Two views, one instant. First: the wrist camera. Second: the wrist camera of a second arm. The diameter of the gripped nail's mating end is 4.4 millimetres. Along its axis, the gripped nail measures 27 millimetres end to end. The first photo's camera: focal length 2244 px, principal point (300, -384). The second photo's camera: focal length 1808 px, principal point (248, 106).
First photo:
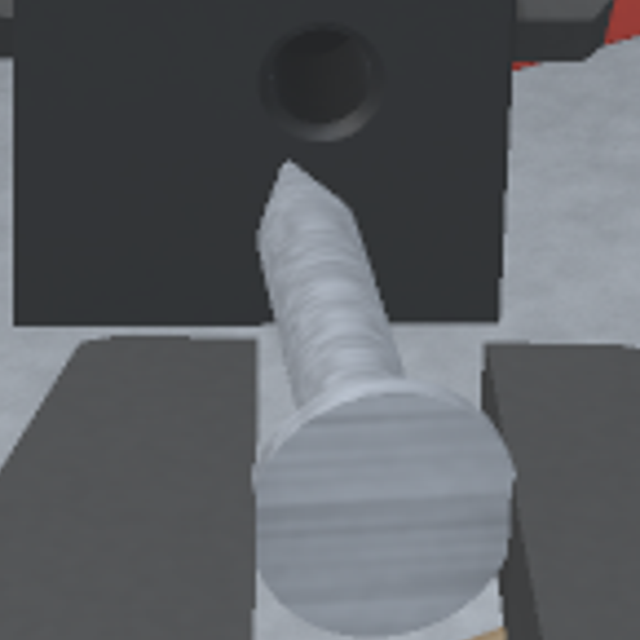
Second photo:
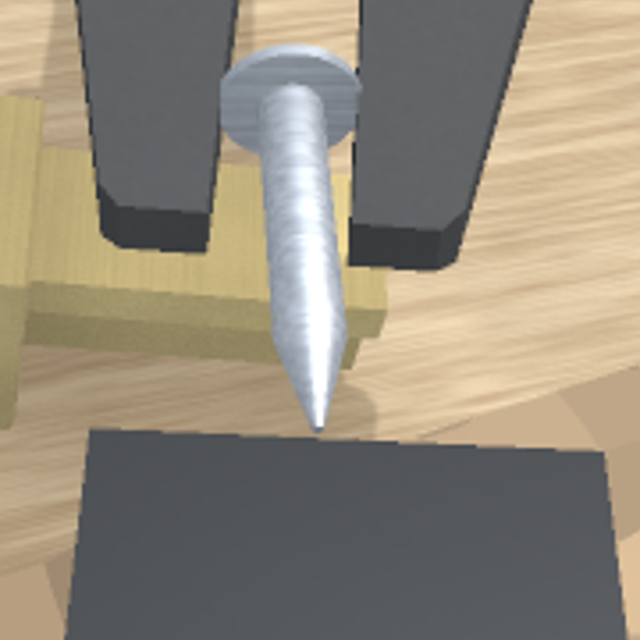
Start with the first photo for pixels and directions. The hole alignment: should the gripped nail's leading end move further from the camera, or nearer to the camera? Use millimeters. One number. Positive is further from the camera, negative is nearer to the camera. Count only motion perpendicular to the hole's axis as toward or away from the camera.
-0.4
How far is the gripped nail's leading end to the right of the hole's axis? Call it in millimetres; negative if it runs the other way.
-2.1
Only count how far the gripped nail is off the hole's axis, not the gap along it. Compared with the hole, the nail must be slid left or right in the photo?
Right
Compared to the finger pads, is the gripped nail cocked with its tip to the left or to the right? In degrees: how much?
left, 7°
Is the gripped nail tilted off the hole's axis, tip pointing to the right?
no
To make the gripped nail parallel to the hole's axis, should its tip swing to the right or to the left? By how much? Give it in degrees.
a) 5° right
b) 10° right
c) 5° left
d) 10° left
a
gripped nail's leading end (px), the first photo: (288, 168)
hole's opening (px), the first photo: (321, 82)
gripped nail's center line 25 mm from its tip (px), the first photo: (377, 488)
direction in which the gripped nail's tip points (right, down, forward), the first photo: [-0.13, -0.22, 0.97]
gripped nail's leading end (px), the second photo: (318, 429)
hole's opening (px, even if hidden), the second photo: (279, 547)
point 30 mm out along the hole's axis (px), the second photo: (289, 141)
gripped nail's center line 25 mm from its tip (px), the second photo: (290, 115)
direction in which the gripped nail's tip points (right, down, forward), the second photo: [0.05, 0.70, -0.71]
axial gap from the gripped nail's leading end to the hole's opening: 8.1 mm
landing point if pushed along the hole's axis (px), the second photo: (317, 555)
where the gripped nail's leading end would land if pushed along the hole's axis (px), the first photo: (280, 94)
